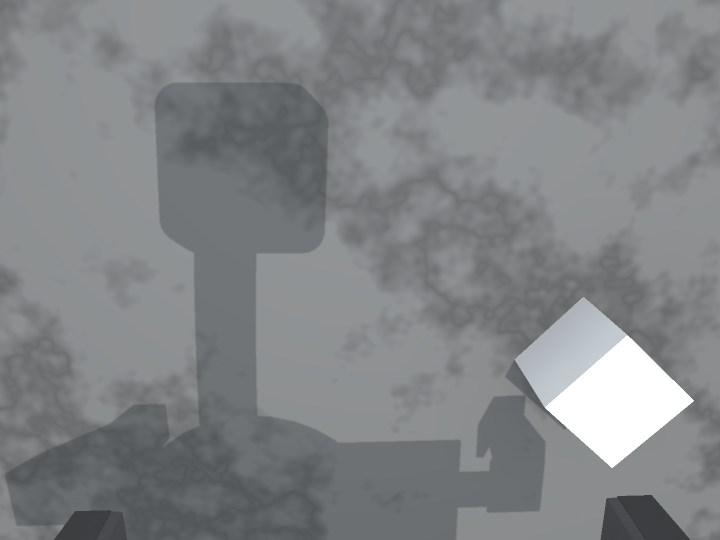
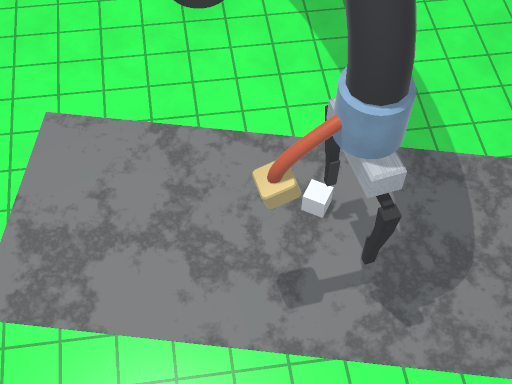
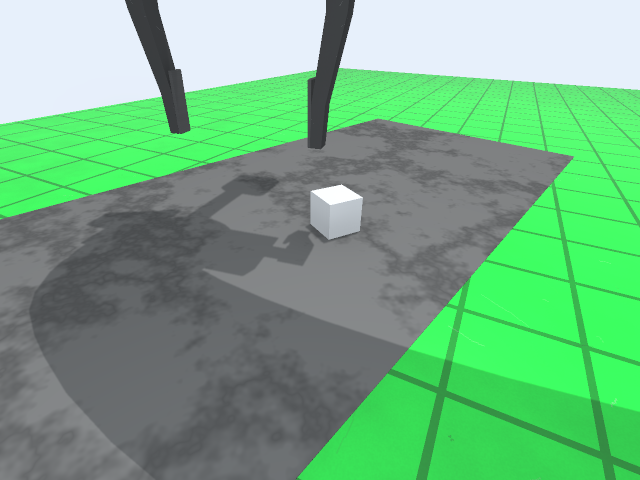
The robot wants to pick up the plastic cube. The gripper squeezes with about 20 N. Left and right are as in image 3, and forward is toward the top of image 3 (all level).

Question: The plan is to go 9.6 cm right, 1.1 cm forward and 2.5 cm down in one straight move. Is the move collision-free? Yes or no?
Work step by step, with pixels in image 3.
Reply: Path of the gripper's tip: (245, 138) to (377, 171)
Height above the table: 6.1 cm to 3.6 cm
Nothing is in the way.
Answer: Yes
